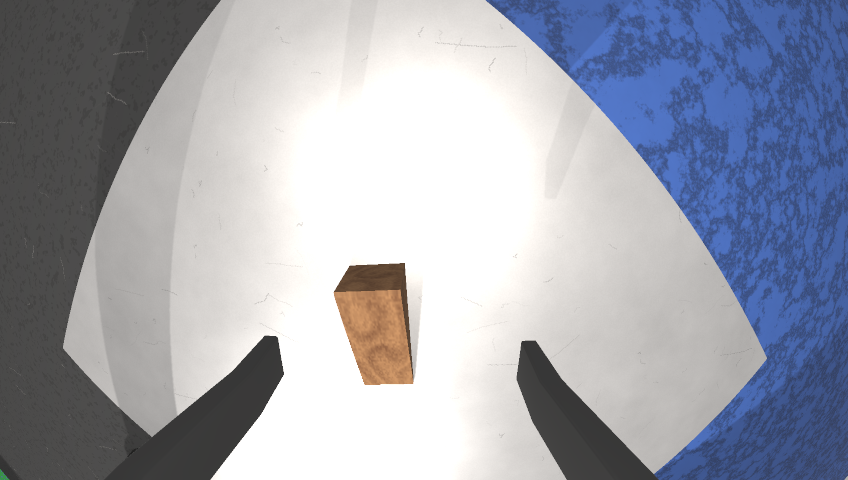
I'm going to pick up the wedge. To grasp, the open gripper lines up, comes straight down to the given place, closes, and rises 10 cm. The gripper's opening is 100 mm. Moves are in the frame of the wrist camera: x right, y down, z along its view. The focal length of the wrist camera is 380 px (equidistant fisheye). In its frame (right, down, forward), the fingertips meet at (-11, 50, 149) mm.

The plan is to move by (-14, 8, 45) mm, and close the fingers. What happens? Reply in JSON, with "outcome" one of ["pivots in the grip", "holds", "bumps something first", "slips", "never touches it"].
{"outcome": "holds"}

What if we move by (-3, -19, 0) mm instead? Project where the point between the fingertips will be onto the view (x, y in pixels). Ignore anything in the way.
(388, 316)

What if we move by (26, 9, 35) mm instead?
(455, 357)

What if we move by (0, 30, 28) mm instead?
(402, 401)

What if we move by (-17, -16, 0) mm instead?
(356, 324)
